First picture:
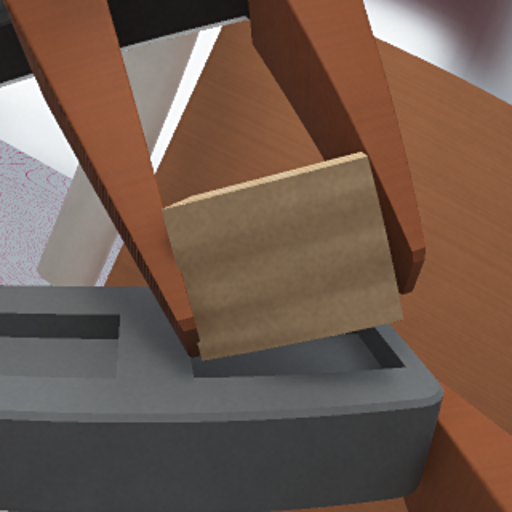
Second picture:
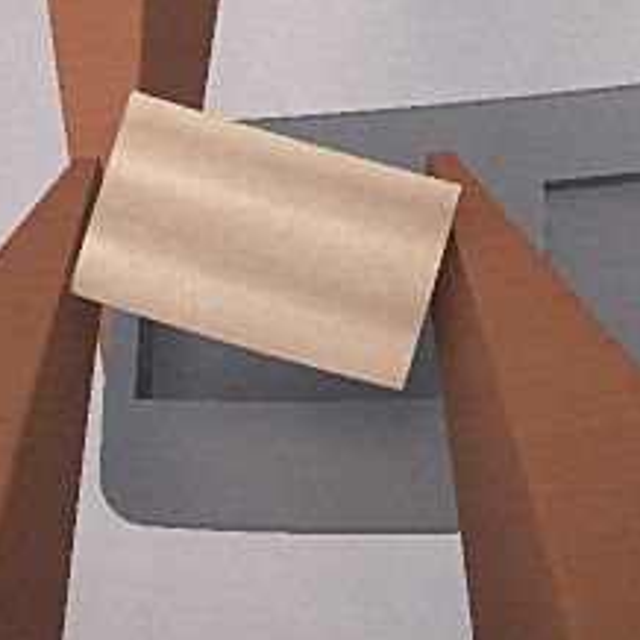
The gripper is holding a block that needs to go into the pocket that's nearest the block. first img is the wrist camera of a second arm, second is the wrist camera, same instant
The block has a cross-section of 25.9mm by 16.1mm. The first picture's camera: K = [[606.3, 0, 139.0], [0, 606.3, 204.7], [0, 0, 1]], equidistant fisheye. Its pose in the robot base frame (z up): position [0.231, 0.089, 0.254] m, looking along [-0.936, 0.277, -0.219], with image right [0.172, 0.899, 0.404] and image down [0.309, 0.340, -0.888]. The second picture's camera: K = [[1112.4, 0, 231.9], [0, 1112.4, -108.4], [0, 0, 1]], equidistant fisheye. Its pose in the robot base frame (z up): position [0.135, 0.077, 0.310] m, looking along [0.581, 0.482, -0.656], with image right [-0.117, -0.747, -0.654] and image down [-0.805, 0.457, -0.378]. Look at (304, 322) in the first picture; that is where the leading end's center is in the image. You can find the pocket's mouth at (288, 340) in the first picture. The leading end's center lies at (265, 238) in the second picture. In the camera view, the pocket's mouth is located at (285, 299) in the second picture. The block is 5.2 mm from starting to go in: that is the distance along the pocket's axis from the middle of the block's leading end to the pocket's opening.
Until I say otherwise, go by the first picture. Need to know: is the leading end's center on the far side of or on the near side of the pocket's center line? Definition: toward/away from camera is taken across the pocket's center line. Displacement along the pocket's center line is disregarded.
near side
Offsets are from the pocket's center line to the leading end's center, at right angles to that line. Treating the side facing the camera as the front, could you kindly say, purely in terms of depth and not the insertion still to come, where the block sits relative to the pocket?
In front of it
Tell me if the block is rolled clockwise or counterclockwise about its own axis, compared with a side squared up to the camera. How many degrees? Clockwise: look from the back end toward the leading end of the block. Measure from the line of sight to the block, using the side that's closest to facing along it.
clockwise, 6.9°
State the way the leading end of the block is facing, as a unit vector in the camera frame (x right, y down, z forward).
[0.26, 0.96, 0.03]
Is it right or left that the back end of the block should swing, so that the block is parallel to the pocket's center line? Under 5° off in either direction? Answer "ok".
right
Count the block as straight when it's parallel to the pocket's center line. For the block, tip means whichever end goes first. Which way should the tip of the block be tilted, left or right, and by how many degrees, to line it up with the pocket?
Left, 18.2 degrees
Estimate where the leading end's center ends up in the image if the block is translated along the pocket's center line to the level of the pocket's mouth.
(300, 356)
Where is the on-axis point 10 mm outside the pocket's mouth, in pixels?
(294, 276)
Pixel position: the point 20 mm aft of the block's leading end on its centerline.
(269, 179)
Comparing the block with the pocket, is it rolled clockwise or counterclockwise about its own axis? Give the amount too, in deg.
clockwise, 17.2°
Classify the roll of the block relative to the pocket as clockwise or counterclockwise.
clockwise
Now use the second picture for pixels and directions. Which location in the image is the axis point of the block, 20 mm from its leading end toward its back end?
(265, 242)
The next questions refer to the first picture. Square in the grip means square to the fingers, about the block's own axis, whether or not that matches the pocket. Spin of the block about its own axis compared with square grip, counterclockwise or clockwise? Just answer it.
clockwise
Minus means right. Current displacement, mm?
-2.0 mm
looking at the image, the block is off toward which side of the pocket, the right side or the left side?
the right side
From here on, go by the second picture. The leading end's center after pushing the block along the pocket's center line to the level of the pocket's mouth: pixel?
(279, 249)
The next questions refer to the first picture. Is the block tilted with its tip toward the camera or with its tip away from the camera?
It's tilted 7.7° with its tip toward the camera.
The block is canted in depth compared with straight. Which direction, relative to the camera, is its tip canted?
Toward the camera
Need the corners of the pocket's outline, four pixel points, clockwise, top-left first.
(183, 314), (360, 309), (406, 367), (193, 378)
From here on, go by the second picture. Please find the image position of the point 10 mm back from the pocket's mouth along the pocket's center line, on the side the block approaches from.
(256, 283)
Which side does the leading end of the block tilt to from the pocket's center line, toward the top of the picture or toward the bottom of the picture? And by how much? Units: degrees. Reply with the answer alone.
up, 12.6°
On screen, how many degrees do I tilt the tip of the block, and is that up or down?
12.6°, down
